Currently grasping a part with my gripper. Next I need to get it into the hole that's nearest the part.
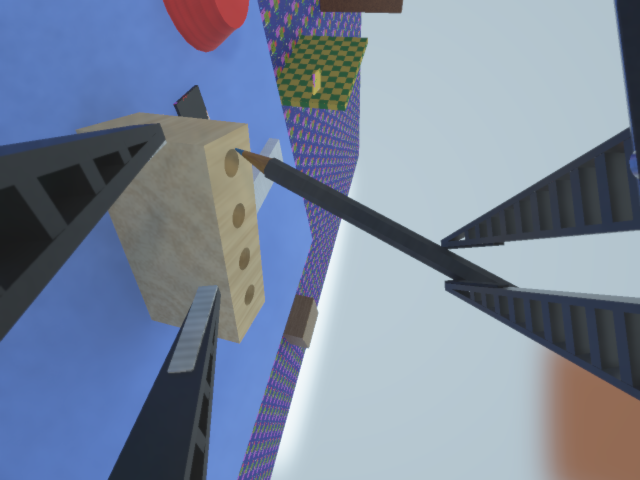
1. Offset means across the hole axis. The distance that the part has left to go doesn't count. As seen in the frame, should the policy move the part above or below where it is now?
Below
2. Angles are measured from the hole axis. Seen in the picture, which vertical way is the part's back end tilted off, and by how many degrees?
Down, 19°
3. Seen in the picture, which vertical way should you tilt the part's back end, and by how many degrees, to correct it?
Up, 19°
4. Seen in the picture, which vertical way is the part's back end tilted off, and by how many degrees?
Down, 19°
